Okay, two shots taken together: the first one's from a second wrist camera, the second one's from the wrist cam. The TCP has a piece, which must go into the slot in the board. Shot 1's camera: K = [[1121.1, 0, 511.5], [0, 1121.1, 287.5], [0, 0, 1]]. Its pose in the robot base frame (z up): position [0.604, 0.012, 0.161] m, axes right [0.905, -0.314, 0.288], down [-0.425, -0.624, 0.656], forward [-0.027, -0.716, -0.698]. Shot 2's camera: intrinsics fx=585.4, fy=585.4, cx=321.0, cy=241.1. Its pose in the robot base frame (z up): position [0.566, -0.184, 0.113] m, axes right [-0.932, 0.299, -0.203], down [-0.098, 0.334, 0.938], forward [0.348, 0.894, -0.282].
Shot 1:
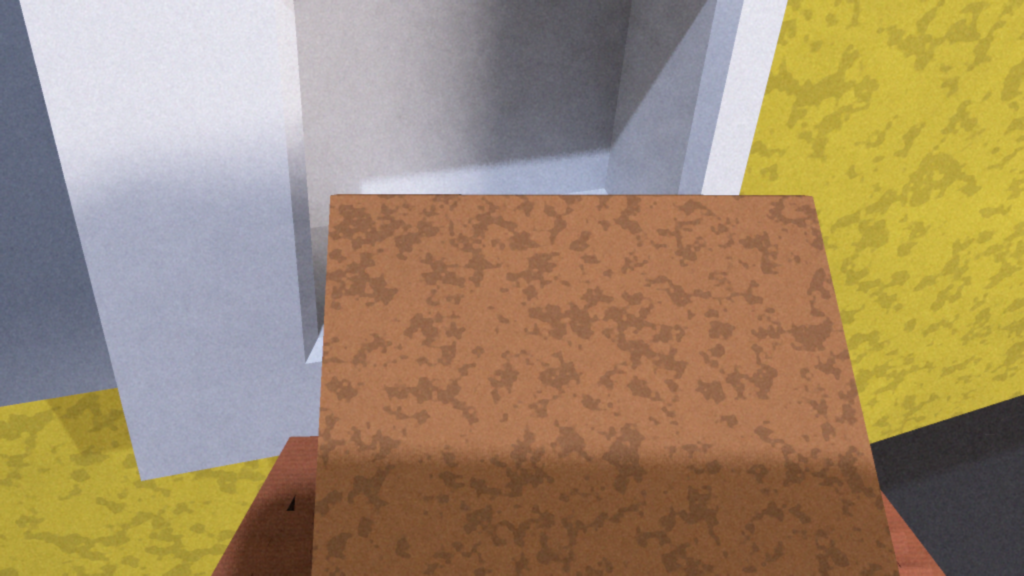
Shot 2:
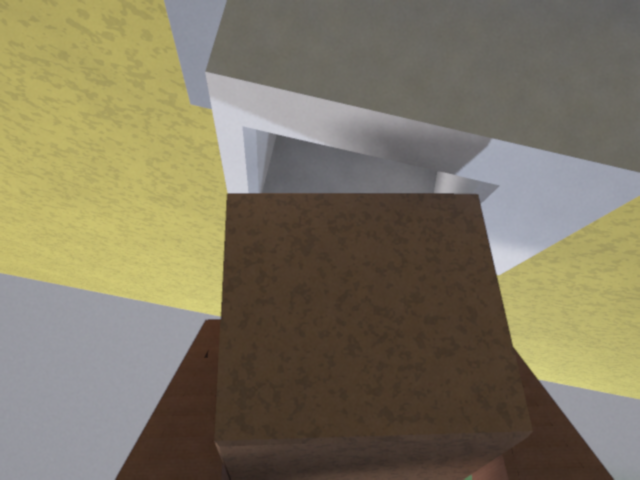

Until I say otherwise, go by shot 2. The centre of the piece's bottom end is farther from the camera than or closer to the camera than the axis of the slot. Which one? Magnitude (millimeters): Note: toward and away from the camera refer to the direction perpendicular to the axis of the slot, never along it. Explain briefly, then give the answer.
Shot 2: leading end at [342, 254], slot at [353, 200]
Shot 1: leading end at [552, 313], slot at [511, 175]
Let g be the gap along the axis, d the offset away from shot 2's camera, and s the offset to the right in shot 2
s ≈ 0.0 mm
In shot 2 it looks 11.2 mm out along the axis: 0.93 g + 0.36 d = 11.2
In shot 1 it looks 14.9 mm out along the axis: 0.65 g - 0.71 d - 0.26 s = 14.9
Solving: g = 14.9 mm, d = -7.4 mm
Final answer: Closer, 7.4 mm
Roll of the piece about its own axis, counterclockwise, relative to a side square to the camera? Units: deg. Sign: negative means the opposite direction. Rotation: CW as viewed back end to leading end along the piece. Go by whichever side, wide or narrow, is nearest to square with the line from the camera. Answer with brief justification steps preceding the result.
Across its leading end, its midline runs from [237, 255] to [444, 254]
Square to the camera, that would run from [239, 262] to [446, 247]
So it's rolled about 8° clockwise
Final answer: -8
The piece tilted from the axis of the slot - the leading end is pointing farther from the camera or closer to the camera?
Farther
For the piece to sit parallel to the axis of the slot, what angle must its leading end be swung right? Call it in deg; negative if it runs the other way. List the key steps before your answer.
Leading end at [342, 254]
30 mm back along its center line: [353, 401]
If it were straight, that would be at [311, 405]
The difference has a component of 38.8 px right
At about 5.49 px/mm, that's 38.8 / 5.49 = 7.1 mm
Its back end leans asin(7.1 / 30) = 14° that way, so its leading end points left
Final answer: 14
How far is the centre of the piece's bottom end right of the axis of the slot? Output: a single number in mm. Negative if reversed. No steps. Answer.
0.0
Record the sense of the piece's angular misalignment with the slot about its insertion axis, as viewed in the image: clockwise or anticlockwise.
anticlockwise
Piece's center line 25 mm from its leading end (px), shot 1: [569, 541]
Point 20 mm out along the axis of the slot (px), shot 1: [570, 294]
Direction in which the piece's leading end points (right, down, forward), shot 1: [-0.05, -0.85, 0.52]
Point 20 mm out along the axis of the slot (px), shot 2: [335, 286]
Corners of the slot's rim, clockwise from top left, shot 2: [253, 133], [485, 187], [424, 248], [257, 210]
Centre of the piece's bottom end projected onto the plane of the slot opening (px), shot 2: [356, 188]
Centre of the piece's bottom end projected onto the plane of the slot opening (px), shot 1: [511, 226]
